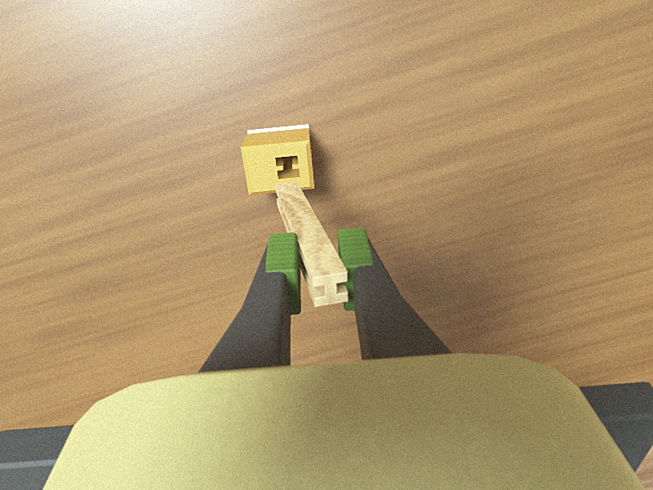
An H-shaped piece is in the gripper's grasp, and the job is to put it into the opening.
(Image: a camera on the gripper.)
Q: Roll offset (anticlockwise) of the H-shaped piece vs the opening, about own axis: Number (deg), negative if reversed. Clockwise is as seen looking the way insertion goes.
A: -2

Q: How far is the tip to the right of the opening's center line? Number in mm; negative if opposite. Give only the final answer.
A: 0.8

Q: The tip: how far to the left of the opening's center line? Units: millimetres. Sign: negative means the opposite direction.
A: -0.8

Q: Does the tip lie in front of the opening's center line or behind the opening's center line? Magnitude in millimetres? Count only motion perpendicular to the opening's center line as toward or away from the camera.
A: Behind, 3.1 mm

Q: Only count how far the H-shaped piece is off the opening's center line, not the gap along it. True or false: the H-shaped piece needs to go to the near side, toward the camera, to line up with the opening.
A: True

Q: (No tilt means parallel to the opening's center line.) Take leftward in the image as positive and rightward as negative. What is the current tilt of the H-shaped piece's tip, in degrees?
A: 10°

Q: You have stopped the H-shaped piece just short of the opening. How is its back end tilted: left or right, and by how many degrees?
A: Right, 10°

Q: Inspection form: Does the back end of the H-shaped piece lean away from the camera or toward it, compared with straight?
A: The back end leans 2° toward the camera.
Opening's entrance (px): [287, 167]
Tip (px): [286, 193]
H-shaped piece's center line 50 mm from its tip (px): [314, 254]
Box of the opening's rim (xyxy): [275, 155, 299, 178]
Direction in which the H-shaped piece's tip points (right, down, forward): [-0.23, -0.43, 0.87]
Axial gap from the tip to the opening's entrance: 22.2 mm
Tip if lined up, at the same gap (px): [285, 184]
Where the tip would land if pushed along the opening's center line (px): [288, 174]
